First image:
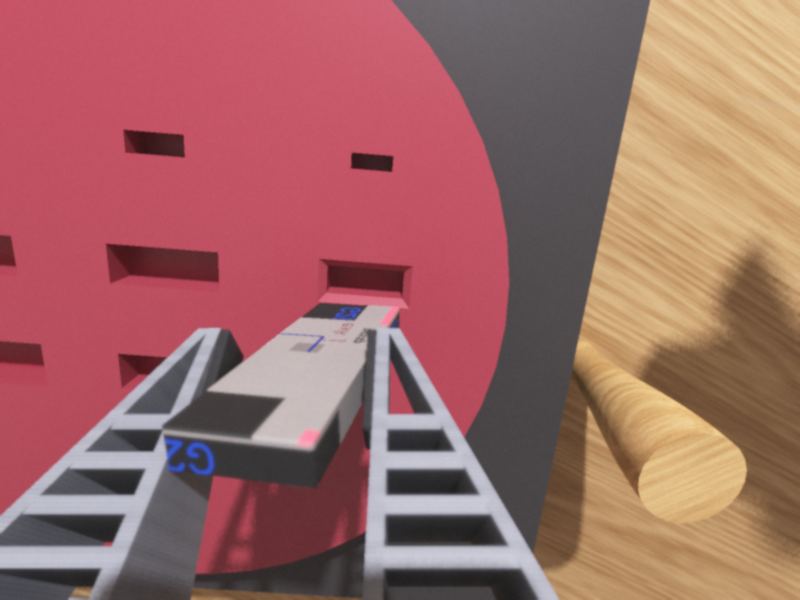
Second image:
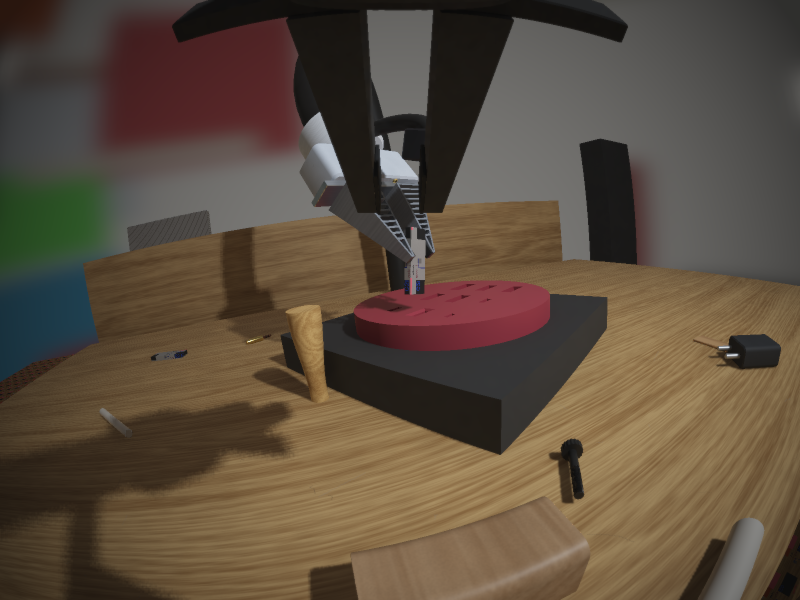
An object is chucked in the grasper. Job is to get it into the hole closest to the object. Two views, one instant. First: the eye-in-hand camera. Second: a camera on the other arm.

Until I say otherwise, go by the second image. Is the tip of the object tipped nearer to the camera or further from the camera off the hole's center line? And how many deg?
7° nearer

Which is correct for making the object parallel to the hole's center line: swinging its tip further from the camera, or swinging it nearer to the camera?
further

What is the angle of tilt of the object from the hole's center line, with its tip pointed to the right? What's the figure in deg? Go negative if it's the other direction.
-7

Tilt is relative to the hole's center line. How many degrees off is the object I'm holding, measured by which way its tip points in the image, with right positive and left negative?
-7°

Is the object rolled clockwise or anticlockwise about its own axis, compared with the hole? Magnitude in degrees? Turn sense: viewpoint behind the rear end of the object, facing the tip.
5° anticlockwise

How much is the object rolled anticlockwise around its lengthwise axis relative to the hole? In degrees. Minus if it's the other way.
5

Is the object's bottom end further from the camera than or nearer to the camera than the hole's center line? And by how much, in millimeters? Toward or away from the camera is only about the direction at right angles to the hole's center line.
2.6 mm further

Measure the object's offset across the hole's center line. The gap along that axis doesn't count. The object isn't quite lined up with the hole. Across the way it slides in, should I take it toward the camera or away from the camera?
toward
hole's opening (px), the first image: [364, 284]
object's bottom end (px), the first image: [359, 317]
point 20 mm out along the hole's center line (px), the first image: [357, 307]
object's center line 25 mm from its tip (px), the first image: [323, 358]
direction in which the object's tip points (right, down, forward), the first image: [0.18, -0.27, 0.95]
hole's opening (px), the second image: [420, 312]
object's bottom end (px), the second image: [414, 294]
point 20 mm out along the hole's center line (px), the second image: [417, 288]
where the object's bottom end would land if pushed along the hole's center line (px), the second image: [416, 311]
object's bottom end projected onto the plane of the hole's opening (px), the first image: [364, 298]

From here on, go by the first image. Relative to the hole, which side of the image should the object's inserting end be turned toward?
Left

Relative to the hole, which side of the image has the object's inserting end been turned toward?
Right
